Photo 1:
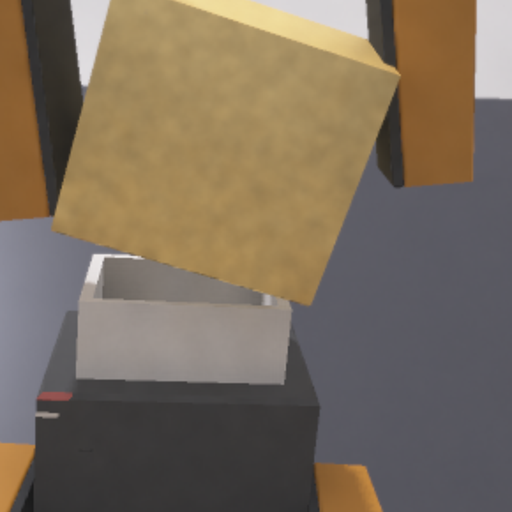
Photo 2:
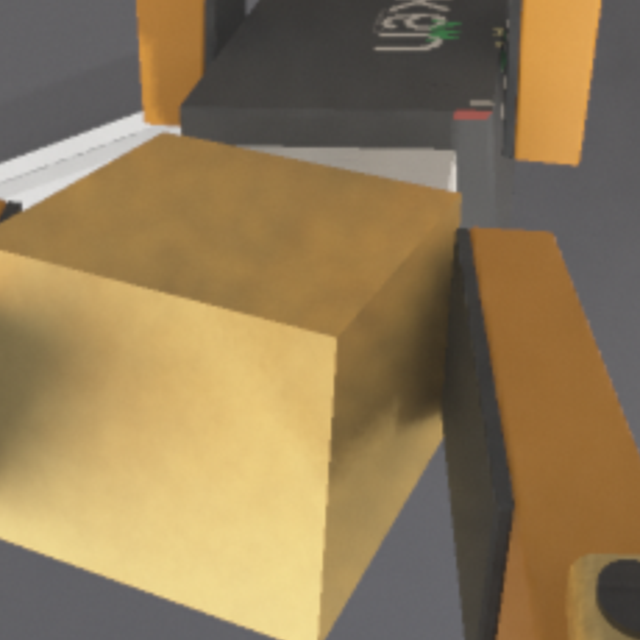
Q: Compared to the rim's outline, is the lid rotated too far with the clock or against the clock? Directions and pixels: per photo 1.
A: with

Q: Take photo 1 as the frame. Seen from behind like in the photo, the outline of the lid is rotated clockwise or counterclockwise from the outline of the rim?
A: clockwise

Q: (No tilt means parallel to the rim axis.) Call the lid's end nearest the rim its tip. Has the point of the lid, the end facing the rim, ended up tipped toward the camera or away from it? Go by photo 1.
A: Away from it

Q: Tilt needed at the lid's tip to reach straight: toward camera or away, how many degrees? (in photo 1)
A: Toward, 7°

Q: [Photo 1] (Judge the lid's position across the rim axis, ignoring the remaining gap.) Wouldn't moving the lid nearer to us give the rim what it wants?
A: No

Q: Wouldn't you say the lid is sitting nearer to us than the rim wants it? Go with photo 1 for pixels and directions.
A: Yes

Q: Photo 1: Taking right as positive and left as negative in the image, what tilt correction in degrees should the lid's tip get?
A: 13°

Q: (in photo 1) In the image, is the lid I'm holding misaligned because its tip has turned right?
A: No
